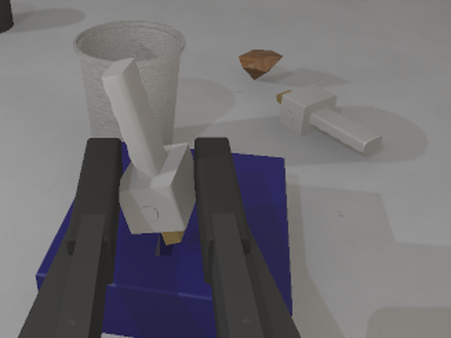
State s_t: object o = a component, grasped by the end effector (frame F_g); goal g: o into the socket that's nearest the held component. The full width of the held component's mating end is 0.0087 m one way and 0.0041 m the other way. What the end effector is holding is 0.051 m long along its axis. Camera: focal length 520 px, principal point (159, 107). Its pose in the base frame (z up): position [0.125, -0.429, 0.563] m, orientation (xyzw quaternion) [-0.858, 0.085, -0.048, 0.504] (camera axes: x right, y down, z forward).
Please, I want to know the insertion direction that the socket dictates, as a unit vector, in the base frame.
[0.00, 0.00, -1.00]

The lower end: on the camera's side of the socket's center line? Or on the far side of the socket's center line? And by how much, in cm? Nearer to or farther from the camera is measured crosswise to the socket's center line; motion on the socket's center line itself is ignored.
Far side, 0.06 cm

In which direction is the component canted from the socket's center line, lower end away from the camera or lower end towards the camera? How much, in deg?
Towards, 5.7°

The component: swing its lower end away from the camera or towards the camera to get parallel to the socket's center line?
Away

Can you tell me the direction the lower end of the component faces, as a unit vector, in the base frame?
[0.26, -0.16, -0.95]

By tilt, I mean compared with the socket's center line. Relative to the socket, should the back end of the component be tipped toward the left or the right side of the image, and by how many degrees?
Toward the right side, 16.9 degrees

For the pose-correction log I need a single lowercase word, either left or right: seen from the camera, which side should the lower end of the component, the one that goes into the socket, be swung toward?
left

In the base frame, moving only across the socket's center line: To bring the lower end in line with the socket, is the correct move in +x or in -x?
-x

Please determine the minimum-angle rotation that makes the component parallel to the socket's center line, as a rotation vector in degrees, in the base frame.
[9, 15, 0]
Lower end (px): (176, 234)
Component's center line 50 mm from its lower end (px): (119, 71)
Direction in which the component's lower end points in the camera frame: [0.29, 0.88, 0.37]
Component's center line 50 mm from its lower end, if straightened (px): (179, 71)
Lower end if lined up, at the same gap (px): (165, 235)
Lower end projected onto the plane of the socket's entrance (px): (176, 243)
